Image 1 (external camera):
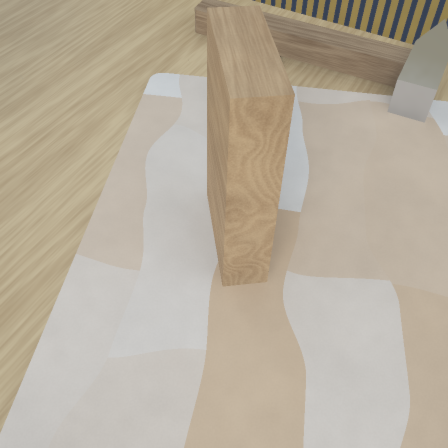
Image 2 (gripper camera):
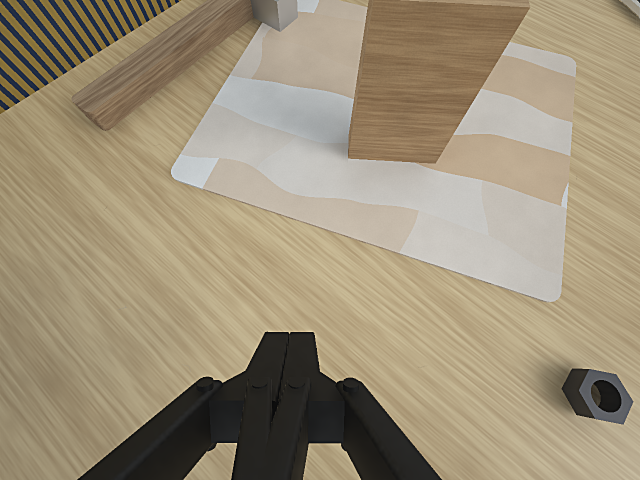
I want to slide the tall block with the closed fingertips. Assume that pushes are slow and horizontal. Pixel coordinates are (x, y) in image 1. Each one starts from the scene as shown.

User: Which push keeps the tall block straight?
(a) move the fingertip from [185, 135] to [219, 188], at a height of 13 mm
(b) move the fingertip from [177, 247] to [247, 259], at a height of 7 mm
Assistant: (a)

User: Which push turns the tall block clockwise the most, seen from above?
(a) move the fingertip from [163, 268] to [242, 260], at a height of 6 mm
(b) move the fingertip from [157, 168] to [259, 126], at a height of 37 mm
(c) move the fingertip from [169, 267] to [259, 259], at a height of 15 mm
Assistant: (b)
